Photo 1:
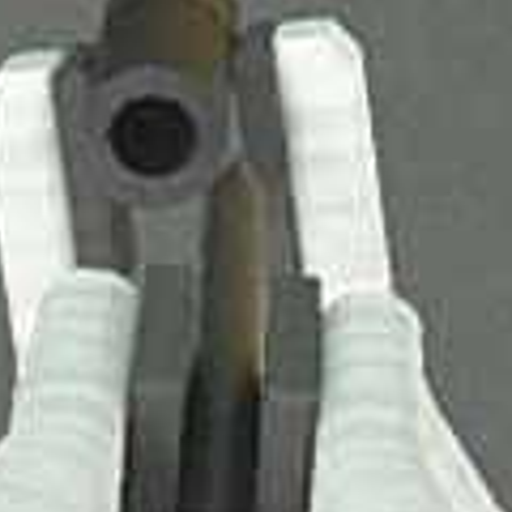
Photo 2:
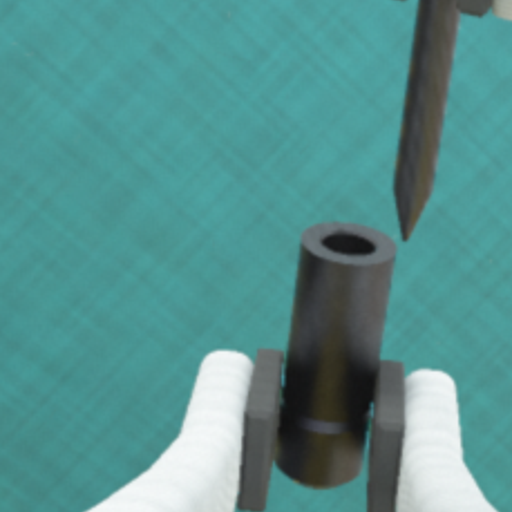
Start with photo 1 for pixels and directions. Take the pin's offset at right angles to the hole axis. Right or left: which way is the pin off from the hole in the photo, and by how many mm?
Right, 4.9 mm
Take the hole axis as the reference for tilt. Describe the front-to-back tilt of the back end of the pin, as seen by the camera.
Leaning away from the camera
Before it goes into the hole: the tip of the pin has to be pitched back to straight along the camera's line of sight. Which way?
Away from the lens
